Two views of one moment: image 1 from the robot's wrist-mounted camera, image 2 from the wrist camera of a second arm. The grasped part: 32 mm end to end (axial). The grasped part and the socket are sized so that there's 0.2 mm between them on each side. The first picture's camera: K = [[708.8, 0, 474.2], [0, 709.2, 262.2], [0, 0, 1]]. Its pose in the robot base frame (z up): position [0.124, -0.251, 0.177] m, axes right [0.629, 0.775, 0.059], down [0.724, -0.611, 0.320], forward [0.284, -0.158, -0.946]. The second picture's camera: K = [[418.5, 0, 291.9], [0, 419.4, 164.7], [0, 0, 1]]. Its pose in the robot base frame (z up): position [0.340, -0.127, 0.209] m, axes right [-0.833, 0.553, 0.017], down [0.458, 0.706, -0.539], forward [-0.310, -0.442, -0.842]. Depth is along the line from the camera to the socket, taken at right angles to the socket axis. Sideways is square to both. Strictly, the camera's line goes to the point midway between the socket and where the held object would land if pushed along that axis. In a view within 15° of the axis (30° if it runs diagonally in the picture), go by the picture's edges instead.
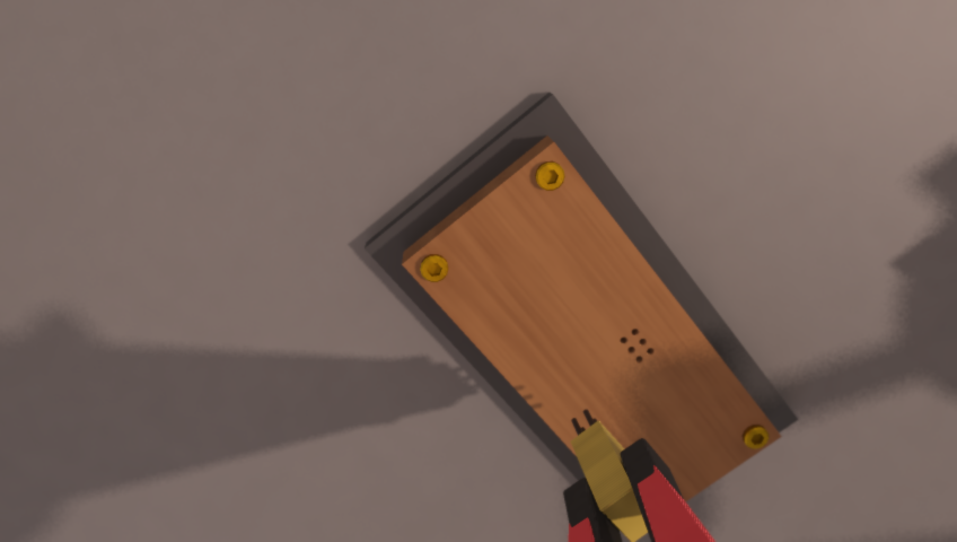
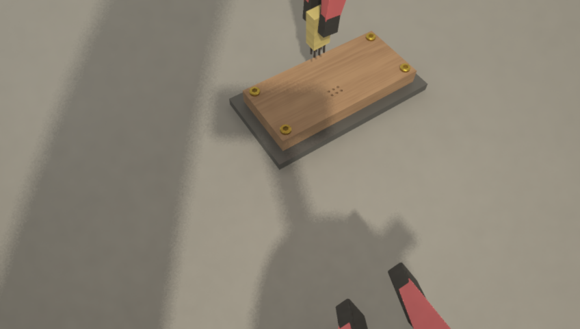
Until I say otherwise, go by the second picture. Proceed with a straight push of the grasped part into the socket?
Not yet. Swing the grasped part's tail end 2 degrees right and 4 degrees to the far side, pivoting on its tip. Move the grasped part 13 mm right and 15 mm to the near side. Then slide it straight in.
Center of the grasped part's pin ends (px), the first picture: x=588, y=425
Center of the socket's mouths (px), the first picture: x=637, y=346
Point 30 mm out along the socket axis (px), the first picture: x=675, y=406
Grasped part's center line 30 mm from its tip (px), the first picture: x=630, y=510
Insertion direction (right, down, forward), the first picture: [-0.06, -0.32, 0.95]
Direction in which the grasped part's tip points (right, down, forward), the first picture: [-0.13, -0.35, 0.93]
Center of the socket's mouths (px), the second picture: x=335, y=90
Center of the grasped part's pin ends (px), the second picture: x=317, y=52
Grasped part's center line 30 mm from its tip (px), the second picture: x=318, y=13
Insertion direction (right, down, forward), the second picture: [-0.02, 0.54, 0.84]
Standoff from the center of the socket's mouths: 16 mm
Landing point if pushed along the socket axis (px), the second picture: x=315, y=71
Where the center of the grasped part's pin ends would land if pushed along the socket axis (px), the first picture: x=575, y=392
